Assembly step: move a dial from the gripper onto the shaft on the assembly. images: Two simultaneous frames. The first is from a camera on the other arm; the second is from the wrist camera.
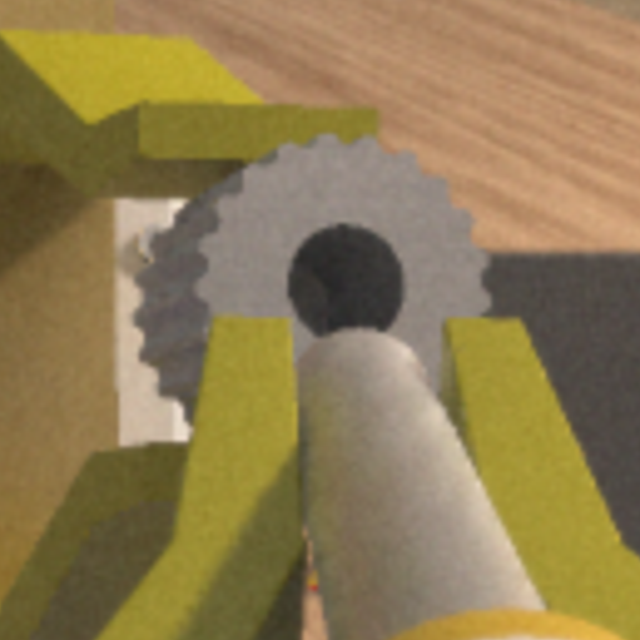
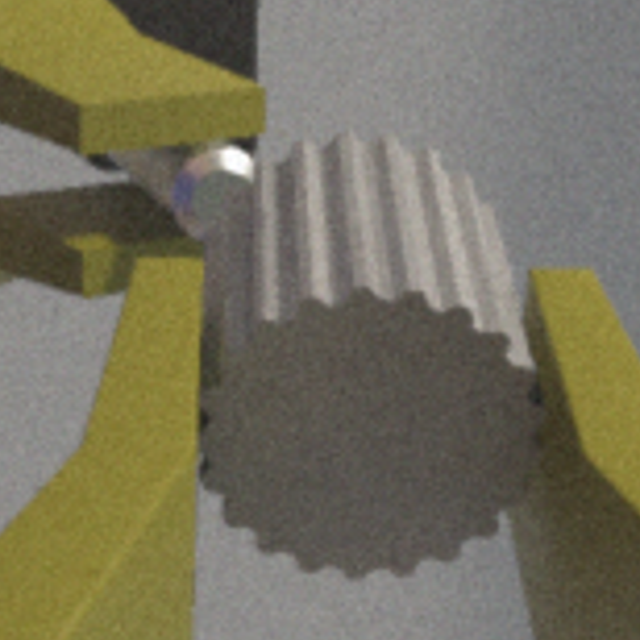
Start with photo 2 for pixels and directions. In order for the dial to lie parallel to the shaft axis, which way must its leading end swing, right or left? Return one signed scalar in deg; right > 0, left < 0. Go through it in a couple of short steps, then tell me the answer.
Leading end at (352, 269)
20 mm back along its center line: (368, 419)
If it were straight, that would be at (457, 350)
The difference has a component of 81.6 px left
At about 15.24 px/mm, that's 81.6 / 15.24 = 5.4 mm
Its back end leans asin(5.4 / 20) = 16° that way, so its leading end points right
Answer: -16

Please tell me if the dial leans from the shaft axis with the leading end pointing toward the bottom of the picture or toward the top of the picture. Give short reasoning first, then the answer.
Leading end at (352, 269)
20 mm back along its center line: (368, 419)
If it were straight, that would be at (457, 350)
The difference has a component of 66.1 px toward the bottom of the picture
At about 15.11 px/mm, that's 66.1 / 15.11 = 4.4 mm
Its back end leans asin(4.4 / 20) = 13° that way, so its leading end points toward the top of the picture
Answer: Up

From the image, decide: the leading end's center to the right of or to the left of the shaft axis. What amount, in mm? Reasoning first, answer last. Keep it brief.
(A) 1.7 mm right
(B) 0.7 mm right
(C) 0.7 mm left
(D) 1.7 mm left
Leading end at (352, 269), shaft at (223, 200)
Gap along the axis ≈ 29.1 mm
Pushed straight on, it lands at (242, 183)
Its miss has a component of 19.4 px right
Scale that way ≈ 11.32 px/mm
Offset = 19.4 / 11.32 = 1.7 mm
Answer: A

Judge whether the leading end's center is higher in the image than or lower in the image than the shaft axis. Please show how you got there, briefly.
Leading end at (352, 269), shaft at (223, 200)
Gap along the axis ≈ 29.1 mm
Pushed straight on, it lands at (242, 183)
Its miss has a component of 15.3 px toward the top of the picture
Scale that way ≈ 11.36 px/mm
Offset = 15.3 / 11.36 = 1.3 mm
Answer: Higher
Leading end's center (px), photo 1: (346, 284)
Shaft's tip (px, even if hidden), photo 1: (355, 395)
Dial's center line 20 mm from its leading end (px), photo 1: (272, 311)
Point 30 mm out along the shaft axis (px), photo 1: (325, 306)
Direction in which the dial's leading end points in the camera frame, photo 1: [0.30, -0.26, -0.92]
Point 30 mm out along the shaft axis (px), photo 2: (333, 293)
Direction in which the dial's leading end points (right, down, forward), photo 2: [-0.06, -0.28, 0.96]
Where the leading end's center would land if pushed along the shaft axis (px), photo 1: (380, 366)
